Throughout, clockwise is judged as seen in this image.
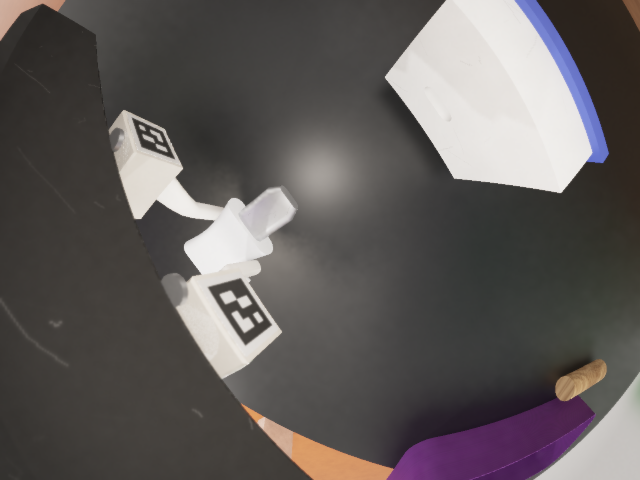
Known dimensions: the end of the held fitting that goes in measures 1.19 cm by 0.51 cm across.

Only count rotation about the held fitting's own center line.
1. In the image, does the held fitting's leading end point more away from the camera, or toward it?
toward
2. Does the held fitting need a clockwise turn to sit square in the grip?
yes
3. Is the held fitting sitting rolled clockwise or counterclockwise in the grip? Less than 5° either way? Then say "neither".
counterclockwise
